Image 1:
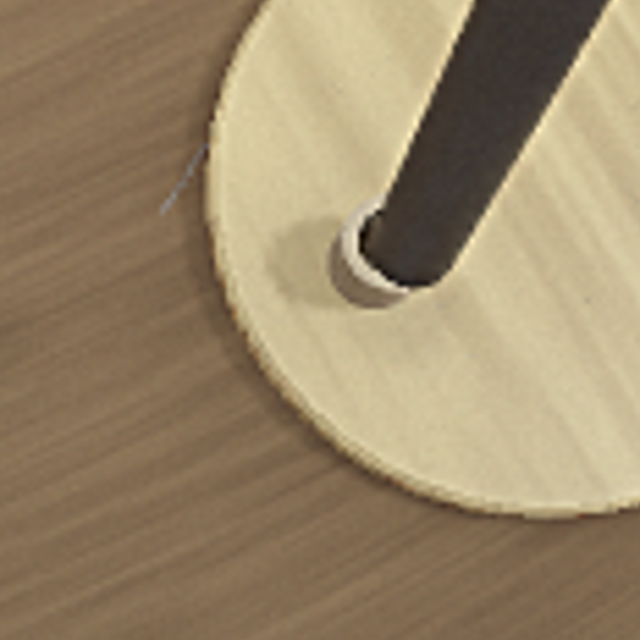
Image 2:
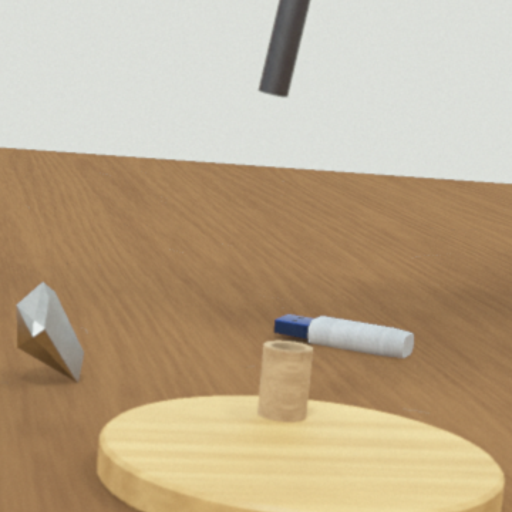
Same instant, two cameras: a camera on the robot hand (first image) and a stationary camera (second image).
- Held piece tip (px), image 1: (412, 247)
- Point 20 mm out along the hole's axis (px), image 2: (296, 262)
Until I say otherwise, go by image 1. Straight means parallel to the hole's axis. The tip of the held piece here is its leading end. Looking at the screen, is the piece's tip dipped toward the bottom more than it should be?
Yes
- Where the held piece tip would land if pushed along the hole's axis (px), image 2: (250, 334)
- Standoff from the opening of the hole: 58.7 mm
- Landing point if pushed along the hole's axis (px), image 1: (334, 337)
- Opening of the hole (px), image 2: (288, 346)
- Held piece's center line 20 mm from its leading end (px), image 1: (458, 158)
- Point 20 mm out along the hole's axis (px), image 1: (418, 206)
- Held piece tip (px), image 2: (272, 93)
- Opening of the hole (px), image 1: (392, 241)
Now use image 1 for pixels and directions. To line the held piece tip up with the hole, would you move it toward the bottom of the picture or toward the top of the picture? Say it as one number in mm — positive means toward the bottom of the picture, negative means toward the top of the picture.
-11.7
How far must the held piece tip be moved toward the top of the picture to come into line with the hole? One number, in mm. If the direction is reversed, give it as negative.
11.7
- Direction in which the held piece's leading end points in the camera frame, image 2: [-0.22, 0.97, 0.13]
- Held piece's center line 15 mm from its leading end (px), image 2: (287, 32)
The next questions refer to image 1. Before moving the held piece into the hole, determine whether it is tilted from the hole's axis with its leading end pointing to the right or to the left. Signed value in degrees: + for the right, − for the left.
-1
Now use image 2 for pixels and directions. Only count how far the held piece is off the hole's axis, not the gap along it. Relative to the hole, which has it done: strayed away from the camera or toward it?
away
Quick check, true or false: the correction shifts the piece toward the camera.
True
